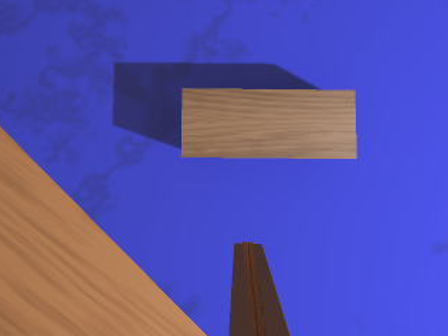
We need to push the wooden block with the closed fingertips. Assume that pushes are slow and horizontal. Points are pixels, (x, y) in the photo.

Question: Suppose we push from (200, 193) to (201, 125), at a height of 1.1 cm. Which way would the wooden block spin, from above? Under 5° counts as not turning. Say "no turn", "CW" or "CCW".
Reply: CW
